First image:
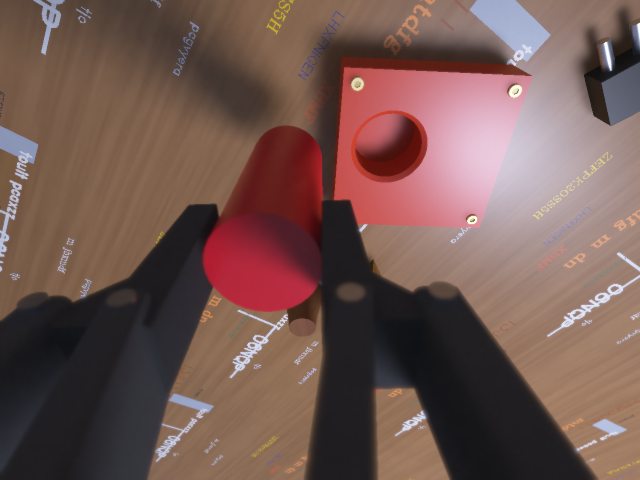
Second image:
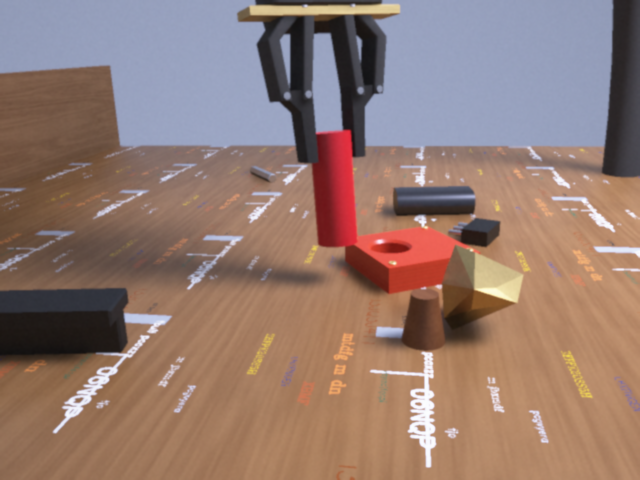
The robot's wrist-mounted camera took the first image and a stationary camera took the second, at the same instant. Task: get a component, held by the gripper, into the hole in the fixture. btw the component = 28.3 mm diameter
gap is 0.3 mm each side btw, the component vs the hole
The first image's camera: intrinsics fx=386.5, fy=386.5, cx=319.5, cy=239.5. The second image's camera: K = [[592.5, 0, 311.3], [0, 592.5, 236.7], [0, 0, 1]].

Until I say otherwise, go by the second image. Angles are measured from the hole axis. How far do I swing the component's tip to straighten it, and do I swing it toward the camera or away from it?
5°, away from the camera
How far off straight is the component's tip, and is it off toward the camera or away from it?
5°, toward the camera
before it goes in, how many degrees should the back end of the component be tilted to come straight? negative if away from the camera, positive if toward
+5°
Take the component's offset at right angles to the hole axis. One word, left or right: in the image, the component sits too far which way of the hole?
left
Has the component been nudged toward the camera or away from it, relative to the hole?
Toward it
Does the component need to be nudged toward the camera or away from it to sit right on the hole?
Away from it
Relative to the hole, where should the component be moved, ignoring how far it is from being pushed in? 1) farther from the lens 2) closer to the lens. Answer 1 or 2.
1
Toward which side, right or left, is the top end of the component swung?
left
